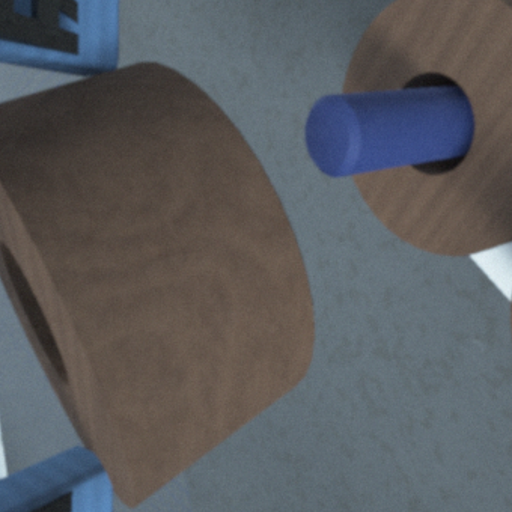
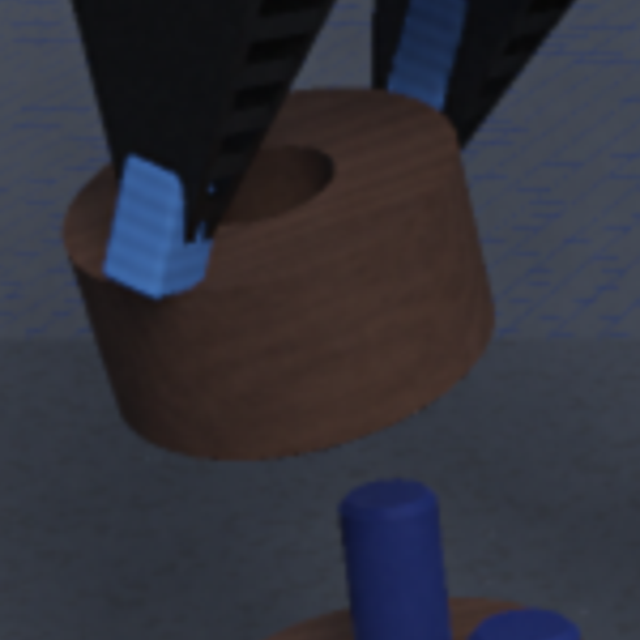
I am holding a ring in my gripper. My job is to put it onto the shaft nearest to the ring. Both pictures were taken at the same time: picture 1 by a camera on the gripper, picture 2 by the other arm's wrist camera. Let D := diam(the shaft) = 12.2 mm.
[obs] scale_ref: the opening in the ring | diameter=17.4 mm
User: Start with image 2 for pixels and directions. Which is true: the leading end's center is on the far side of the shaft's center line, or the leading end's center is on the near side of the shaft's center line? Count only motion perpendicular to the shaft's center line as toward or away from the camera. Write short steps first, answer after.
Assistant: Image 2: leading end at x=304, y=352, shaft at x=386, y=493
Image 1: leading end at x=197, y=231, shaft at x=325, y=137
Let g be the gap along the axis, d the offset away from image 2's camera, and s the offset to the right in image 2
s ≈ -7.6 mm
In image 2 it looks 17.0 mm out along the axis: 0.94 g + 0.34 d = 17.0
In image 1 it looks 10.1 mm across the axis (down is positive): -0.87 d - 0.5 s = 10.1
Solving: g = 20.7 mm, d = -7.2 mm
Final answer: Near side
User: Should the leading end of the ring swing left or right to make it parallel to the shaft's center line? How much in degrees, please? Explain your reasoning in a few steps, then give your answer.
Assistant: Leading end at x=304, y=352
20 mm back along its center line: x=261, y=196
If it were straight, that would be at x=283, y=179
The difference has a component of 23.0 px left
At about 8.99 px/mm, that's 23.0 / 8.99 = 2.6 mm
Its back end leans asin(2.6 / 20) = 7° that way, so its leading end points right
Final answer: 7° left
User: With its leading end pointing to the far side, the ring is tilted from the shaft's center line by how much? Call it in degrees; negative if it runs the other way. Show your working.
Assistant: If it were straight, the ring would be seen about 73° from end-on
It's seen about 61° from end-on
Its back end leans 73 - 61 = 12° to the near side, so its leading end points to the far side
Final answer: 12
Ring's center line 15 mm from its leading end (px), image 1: x=88, y=285
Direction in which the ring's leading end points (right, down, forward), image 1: [0.77, -0.36, 0.53]
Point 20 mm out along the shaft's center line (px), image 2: x=368, y=333
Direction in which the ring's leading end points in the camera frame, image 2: [0.20, 0.74, 0.65]
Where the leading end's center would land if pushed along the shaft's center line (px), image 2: x=326, y=521
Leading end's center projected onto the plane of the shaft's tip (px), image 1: x=321, y=205
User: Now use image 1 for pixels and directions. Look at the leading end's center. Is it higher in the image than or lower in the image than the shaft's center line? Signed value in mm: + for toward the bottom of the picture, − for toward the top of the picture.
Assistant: 9.8
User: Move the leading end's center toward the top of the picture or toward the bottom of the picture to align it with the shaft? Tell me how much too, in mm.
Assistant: 9.8 mm up
